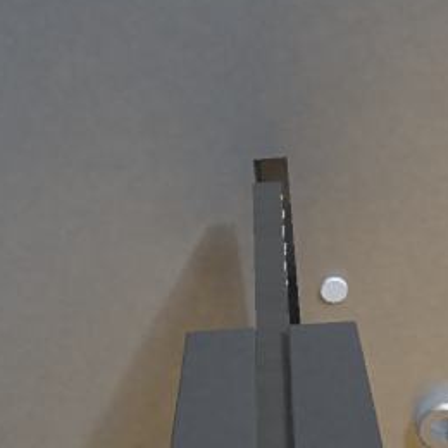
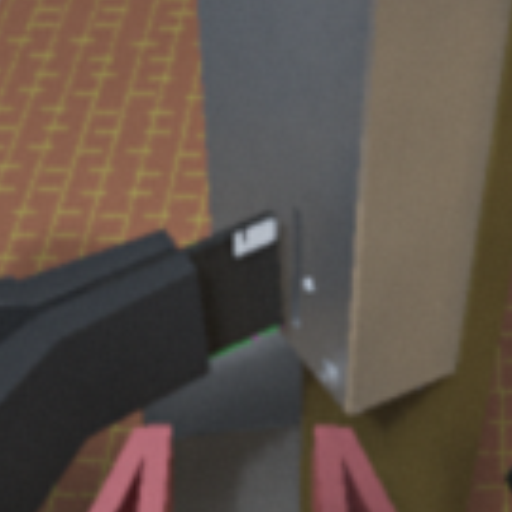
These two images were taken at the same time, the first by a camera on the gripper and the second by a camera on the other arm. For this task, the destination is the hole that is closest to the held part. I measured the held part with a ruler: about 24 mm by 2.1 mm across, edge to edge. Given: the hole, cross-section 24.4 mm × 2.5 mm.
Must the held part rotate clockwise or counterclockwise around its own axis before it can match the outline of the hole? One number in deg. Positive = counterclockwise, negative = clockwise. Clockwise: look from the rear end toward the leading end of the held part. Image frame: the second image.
1
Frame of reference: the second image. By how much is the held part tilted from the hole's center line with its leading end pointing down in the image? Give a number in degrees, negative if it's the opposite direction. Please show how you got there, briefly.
Leading end at [277, 270]
10 mm back along its center line: [224, 293]
If it were straight, that would be at [224, 290]
The difference has a component of 3.3 px down in the image
At about 6.25 px/mm, that's 3.3 / 6.25 = 0.5 mm
Its rear end leans asin(0.5 / 10) = 3° that way, so its leading end points up in the image
Final answer: -3
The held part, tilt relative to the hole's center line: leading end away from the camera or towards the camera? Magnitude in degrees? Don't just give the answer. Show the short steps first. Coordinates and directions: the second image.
If it were straight, the held part would be seen about 68° from end-on
It's seen about 70° from end-on
Its rear end leans 70 - 68 = 2° away from the camera, so its leading end points towards the camera
Final answer: towards, 2 degrees
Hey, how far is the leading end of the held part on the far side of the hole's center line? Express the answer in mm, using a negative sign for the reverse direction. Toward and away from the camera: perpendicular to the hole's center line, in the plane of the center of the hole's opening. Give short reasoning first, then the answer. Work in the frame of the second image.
The second image: leading end at [277, 270], hole at [296, 270]
The first image: leading end at [274, 308], hole at [281, 292]
Let g be the gap along the axis, d the offset away from the second image's camera, and s the offset downward in the second image
s ≈ -1.1 mm
In the second image it looks 2.9 mm out along the axis: 0.92 g + 0.39 d = 2.9
In the first image it looks -0.6 mm across the axis (right is positive): -0.69 d + 0.72 s = -0.6
Solving: g = 3.3 mm, d = -0.3 mm
Final answer: -0.3
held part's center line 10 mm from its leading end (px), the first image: [278, 404]
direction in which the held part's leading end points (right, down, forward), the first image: [-0.06, -0.44, 0.90]
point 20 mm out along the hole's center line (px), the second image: [189, 311]
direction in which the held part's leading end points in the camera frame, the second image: [0.87, -0.43, 0.23]
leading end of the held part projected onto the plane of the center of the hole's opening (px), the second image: [295, 264]
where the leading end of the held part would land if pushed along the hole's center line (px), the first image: [274, 281]
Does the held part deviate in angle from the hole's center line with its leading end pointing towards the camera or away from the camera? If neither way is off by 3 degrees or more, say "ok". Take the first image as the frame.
towards
